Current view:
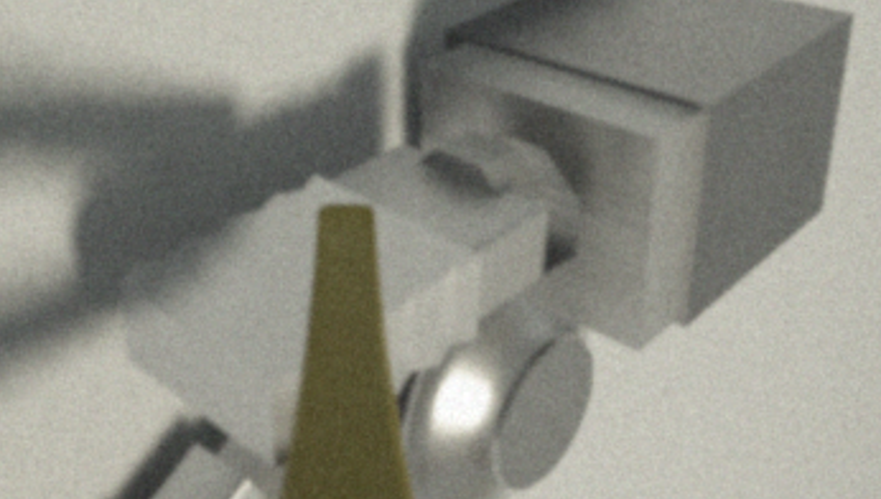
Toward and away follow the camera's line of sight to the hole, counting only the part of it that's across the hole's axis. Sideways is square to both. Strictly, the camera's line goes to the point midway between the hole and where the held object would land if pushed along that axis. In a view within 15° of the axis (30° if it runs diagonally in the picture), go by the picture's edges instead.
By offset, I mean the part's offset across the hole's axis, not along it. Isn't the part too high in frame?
Yes
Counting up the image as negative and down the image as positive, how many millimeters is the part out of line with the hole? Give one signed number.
-4 mm
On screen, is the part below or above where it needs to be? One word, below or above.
above
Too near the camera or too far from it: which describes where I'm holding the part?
Too near the camera.
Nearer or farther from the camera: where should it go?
farther
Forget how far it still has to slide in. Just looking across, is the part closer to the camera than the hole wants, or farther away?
closer
